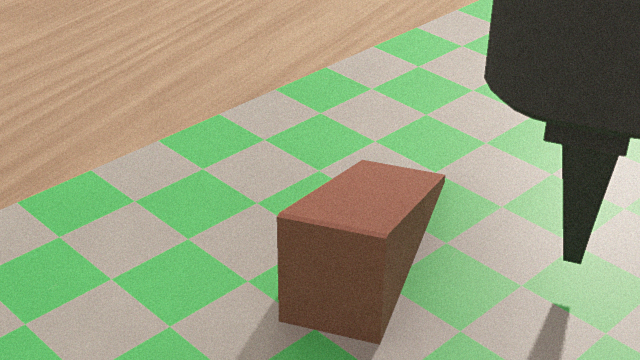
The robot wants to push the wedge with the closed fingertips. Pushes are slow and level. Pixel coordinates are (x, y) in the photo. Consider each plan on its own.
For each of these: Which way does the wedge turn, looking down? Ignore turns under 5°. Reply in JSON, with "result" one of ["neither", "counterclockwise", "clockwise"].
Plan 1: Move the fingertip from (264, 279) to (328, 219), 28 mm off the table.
{"result": "neither"}
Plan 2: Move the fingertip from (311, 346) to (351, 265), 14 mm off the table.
{"result": "neither"}
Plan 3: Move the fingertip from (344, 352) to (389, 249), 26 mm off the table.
{"result": "counterclockwise"}
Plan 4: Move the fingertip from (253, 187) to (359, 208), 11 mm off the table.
{"result": "clockwise"}
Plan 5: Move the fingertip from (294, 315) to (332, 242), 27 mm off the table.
{"result": "neither"}
